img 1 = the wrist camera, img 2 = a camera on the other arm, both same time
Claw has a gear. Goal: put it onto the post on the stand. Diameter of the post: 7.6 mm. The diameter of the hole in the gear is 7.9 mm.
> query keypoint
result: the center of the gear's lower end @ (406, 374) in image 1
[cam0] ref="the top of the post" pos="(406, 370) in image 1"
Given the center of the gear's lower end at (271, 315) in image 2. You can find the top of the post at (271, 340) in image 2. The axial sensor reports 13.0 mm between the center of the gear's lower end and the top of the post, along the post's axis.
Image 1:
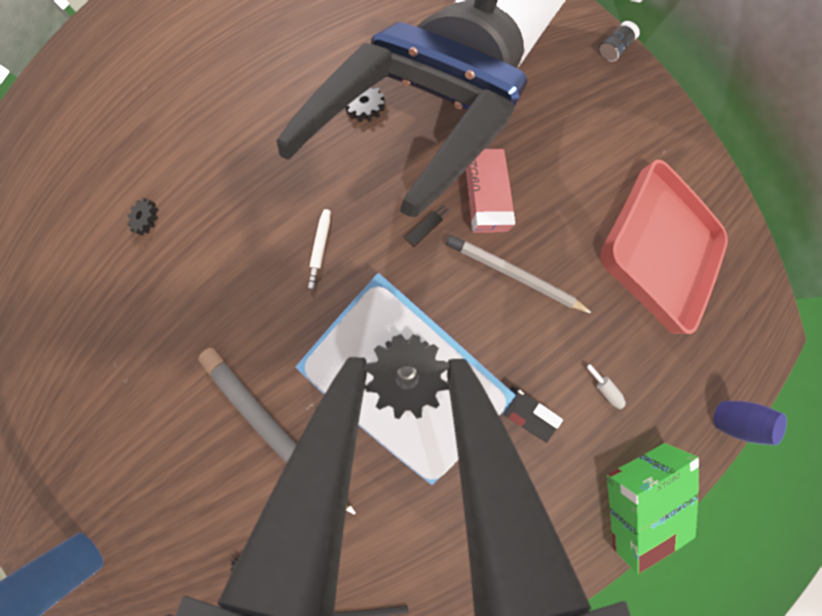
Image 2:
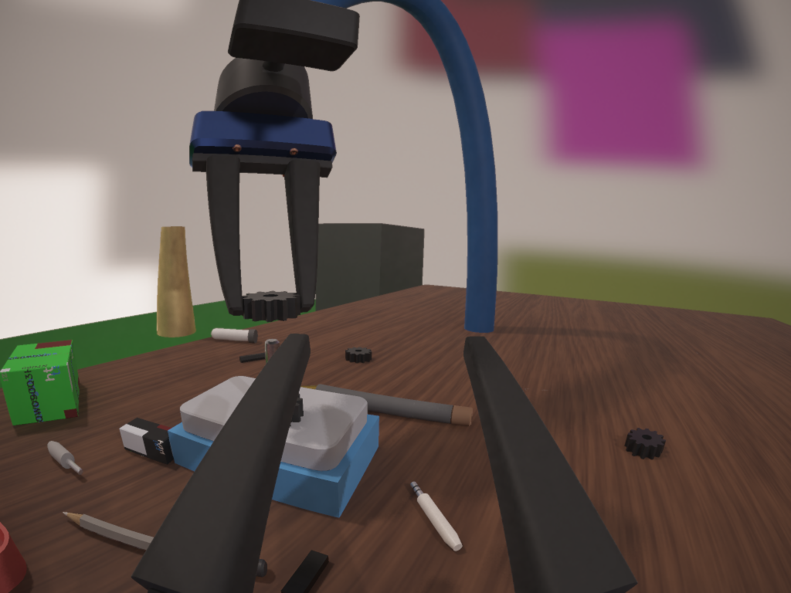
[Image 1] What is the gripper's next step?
It's lined up and straight, so slide it straight on.
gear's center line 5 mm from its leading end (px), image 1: (406, 376)
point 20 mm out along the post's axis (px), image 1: (406, 377)
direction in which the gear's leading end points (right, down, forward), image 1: [-0.03, 0.06, 1.00]
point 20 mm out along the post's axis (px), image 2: (270, 301)
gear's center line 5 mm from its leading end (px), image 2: (270, 305)
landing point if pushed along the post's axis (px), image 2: (271, 340)
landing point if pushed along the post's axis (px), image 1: (406, 370)
